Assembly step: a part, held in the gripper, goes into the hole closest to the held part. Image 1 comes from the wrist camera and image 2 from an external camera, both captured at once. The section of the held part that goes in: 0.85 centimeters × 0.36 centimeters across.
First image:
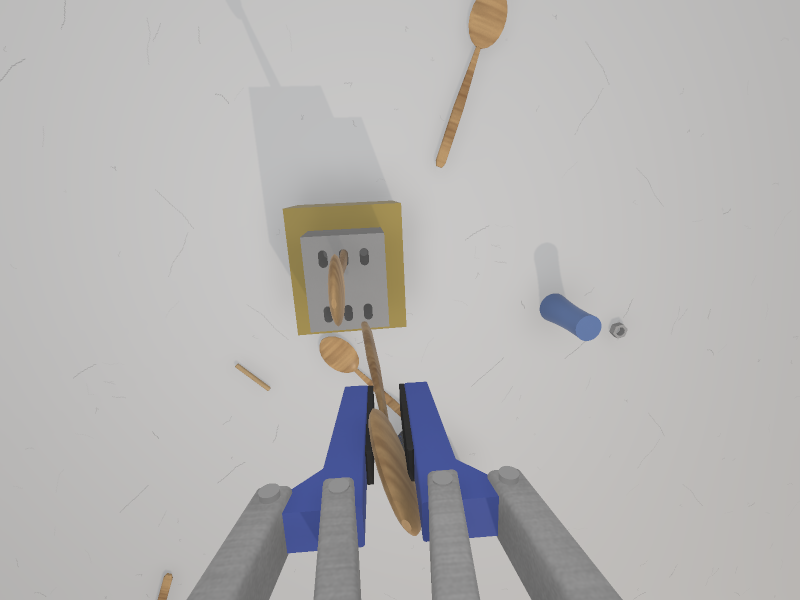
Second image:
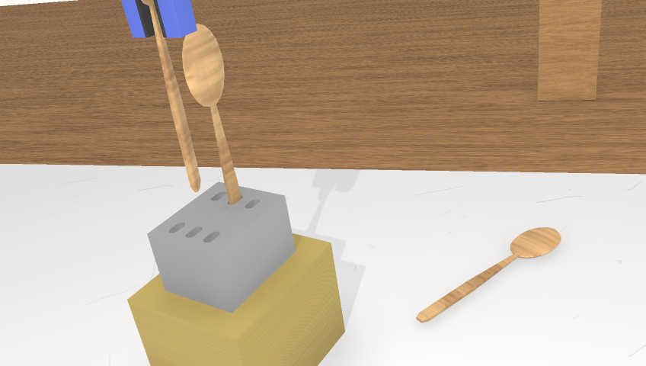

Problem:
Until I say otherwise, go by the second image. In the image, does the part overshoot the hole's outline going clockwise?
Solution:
No.
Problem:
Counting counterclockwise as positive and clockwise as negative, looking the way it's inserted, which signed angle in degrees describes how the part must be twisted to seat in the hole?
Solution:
-23°
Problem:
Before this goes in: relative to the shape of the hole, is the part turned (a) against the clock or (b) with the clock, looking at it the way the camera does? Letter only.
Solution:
a
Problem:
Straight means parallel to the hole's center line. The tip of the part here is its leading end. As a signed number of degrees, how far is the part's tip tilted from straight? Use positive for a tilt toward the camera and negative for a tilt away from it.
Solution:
-3°
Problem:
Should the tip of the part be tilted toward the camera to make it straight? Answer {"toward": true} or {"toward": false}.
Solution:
{"toward": true}
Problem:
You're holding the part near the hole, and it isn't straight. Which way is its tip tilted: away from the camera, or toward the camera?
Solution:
away
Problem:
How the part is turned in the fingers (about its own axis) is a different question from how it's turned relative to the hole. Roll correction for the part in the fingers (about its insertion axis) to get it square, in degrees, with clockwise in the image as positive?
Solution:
24°
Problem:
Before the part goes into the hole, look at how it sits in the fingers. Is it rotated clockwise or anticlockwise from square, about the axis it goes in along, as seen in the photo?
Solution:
It's rotated anticlockwise from square.
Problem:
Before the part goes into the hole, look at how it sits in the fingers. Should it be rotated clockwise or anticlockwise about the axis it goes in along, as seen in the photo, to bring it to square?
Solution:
It should be rotated clockwise.
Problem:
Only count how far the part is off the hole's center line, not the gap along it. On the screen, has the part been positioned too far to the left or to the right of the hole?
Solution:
It has been positioned too far to the left.
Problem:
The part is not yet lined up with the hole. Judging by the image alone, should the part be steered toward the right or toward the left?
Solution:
Toward the right
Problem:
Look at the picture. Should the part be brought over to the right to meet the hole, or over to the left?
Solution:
right
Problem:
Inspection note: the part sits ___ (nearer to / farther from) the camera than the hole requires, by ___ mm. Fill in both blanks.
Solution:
Farther from, 1.6 mm
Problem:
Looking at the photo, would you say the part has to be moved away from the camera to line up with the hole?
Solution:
No
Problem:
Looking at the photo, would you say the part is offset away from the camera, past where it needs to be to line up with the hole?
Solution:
Yes
